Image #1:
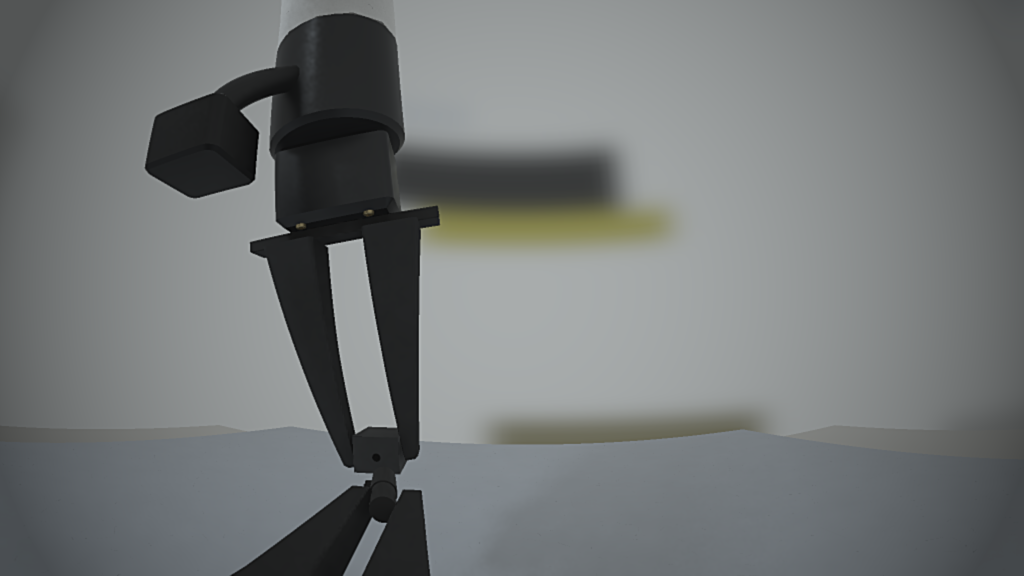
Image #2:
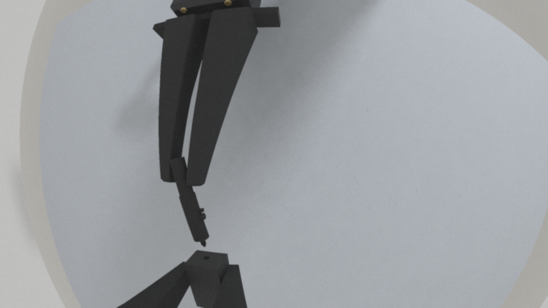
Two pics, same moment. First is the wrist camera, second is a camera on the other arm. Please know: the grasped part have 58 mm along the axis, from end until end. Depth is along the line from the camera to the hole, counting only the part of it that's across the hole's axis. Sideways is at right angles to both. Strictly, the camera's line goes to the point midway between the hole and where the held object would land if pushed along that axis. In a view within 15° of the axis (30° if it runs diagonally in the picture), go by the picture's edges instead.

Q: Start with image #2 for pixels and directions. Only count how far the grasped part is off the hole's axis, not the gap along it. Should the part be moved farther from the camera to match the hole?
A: No
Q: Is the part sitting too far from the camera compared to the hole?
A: Yes
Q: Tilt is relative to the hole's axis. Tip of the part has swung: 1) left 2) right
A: 2
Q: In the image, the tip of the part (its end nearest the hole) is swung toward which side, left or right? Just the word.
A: right
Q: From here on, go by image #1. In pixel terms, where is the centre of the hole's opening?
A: (376, 457)
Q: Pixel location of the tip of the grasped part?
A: (384, 475)
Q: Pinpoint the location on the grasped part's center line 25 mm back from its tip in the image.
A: (383, 487)
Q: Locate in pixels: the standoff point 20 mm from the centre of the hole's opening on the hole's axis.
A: (367, 466)
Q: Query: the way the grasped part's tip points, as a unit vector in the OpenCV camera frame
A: [-0.30, 0.27, 0.92]
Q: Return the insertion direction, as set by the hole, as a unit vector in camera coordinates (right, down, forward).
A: [-0.15, 0.22, 0.96]
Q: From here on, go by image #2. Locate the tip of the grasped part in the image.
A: (204, 246)
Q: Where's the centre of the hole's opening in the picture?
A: (206, 257)
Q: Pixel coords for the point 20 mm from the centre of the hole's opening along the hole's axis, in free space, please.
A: (201, 229)
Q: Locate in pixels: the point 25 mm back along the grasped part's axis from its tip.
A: (192, 211)
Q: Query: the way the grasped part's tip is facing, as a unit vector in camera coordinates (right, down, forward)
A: [0.21, 0.97, 0.12]
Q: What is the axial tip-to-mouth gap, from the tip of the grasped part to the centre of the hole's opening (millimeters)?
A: 4
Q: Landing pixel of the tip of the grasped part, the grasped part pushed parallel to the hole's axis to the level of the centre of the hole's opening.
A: (205, 251)
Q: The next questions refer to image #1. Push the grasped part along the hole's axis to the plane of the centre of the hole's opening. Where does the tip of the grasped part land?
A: (385, 473)
